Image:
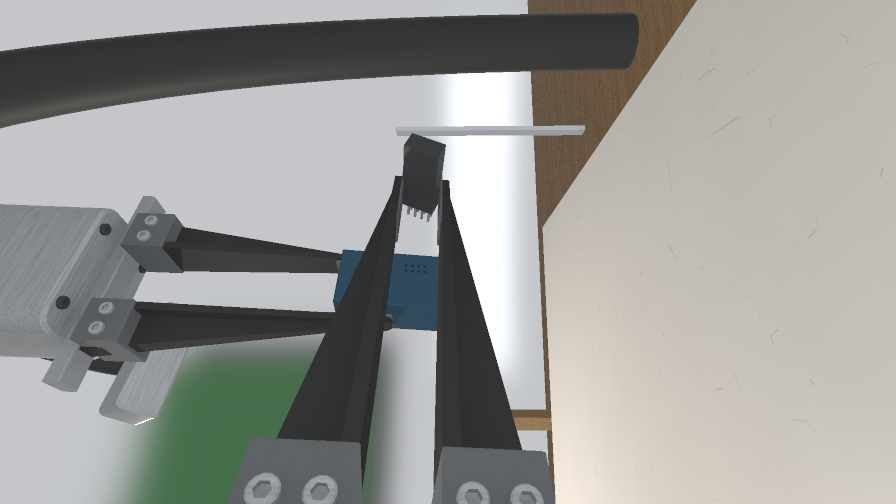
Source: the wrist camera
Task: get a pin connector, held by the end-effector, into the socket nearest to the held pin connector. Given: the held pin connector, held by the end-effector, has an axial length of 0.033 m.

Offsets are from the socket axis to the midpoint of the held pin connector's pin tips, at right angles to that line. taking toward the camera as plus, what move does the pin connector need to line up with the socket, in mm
+5.2 mm
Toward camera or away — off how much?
5.2 mm away from the camera.
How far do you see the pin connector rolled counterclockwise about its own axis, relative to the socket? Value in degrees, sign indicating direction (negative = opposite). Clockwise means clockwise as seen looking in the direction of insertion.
-20
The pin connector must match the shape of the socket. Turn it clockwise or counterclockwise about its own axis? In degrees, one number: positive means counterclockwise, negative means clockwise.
20
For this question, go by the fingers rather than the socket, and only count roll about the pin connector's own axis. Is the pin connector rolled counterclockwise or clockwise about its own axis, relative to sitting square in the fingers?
clockwise
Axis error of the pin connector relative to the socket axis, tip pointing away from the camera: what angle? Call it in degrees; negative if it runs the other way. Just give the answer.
0
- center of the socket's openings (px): (415, 268)
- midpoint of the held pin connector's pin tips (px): (419, 214)
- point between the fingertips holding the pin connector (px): (421, 185)
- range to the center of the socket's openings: 18.2 cm
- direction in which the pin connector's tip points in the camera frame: [-0.10, 0.56, 0.82]
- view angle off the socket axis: 32°
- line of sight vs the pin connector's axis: 39°
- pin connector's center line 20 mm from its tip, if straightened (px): (422, 175)
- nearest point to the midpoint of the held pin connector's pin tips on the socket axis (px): (418, 226)
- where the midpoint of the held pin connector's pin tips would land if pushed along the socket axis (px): (416, 257)
